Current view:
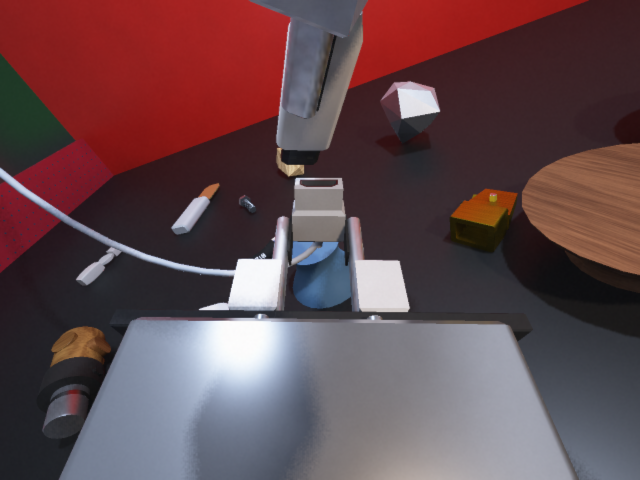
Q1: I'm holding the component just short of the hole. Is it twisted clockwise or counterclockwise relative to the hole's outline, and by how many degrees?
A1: Counterclockwise, 14 degrees.
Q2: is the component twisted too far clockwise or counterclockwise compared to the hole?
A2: counterclockwise
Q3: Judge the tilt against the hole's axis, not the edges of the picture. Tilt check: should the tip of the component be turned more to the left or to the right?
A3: right
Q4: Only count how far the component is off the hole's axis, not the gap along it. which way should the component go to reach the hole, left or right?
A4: right
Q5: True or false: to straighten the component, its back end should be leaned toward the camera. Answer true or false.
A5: false
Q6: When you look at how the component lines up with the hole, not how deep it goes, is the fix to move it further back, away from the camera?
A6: Yes
